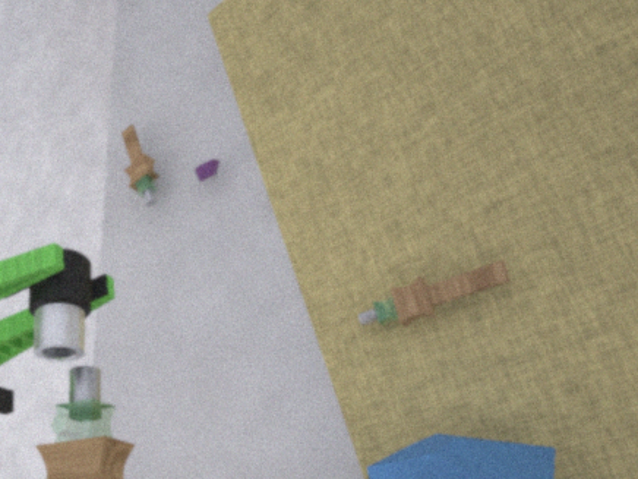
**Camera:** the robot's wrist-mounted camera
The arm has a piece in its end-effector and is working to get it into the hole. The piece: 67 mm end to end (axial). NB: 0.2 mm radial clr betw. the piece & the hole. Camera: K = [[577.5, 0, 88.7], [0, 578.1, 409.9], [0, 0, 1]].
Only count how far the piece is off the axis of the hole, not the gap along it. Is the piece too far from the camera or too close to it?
Too far from the camera, by 6.6 mm.

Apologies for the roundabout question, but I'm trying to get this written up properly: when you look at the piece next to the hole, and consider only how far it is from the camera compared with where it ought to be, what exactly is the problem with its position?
It's too far from the camera

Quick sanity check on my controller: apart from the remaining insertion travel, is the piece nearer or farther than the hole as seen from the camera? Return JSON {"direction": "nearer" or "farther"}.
{"direction": "farther"}

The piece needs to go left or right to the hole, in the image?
Left

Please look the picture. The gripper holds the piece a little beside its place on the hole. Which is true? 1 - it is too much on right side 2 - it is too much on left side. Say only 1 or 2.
1

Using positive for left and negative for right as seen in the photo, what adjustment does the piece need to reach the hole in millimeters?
+6.3 mm
